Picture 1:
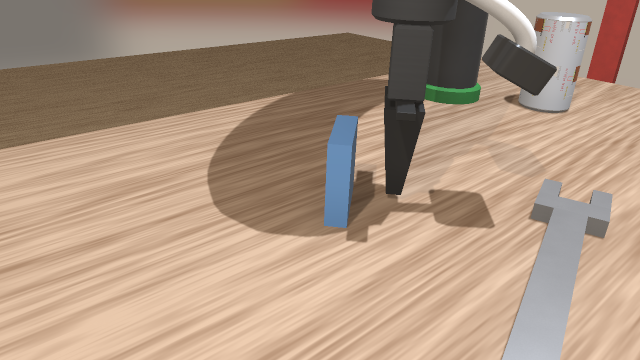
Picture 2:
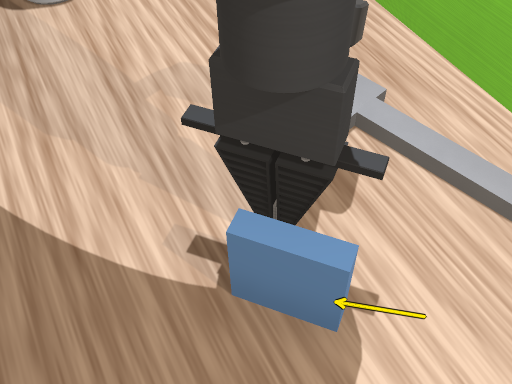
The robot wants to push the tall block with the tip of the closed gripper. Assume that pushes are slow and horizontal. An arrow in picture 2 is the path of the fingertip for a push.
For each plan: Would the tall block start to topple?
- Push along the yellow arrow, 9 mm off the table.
No.
